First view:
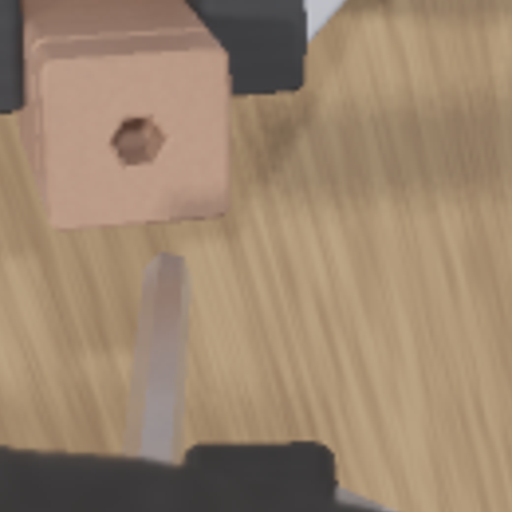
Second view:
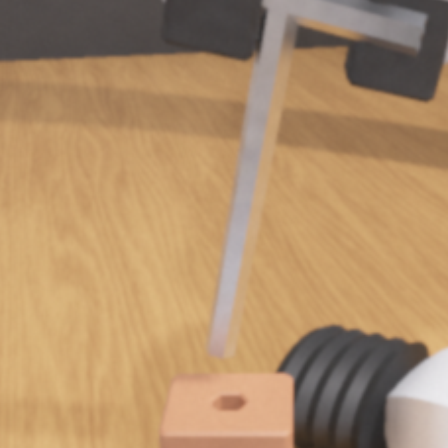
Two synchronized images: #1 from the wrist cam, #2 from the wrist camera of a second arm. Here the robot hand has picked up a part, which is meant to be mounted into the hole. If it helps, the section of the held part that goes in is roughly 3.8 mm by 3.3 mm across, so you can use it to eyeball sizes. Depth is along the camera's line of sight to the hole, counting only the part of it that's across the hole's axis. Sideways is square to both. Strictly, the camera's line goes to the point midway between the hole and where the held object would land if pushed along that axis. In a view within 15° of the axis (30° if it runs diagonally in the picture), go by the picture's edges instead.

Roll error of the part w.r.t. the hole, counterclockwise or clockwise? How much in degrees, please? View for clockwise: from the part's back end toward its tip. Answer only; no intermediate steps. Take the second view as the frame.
Clockwise, 14°
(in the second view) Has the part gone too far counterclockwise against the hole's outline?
No
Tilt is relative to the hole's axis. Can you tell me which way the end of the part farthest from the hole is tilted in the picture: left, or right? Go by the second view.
Right
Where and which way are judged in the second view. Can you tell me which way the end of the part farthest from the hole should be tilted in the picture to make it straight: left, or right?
Left
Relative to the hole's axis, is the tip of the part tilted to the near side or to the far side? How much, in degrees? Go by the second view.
Far side, 2°
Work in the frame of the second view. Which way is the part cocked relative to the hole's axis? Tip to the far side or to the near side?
Far side
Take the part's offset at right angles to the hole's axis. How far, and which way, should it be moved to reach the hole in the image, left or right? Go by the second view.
0.8 mm right
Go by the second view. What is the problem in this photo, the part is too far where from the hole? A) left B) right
A
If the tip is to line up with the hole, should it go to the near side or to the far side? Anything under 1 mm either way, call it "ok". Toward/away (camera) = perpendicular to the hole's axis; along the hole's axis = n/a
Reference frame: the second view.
Near side
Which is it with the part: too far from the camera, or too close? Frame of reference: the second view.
Too far from the camera, 10.7 mm.
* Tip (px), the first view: (167, 272)
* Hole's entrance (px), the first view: (139, 142)
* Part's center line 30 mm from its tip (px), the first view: (152, 445)
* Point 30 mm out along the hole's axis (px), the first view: (219, 291)
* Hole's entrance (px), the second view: (228, 401)
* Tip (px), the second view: (219, 352)
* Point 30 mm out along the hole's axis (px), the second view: (214, 129)
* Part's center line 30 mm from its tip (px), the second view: (264, 104)
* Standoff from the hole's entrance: 0.7 mm
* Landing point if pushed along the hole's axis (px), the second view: (219, 358)
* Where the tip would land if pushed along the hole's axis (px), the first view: (166, 268)
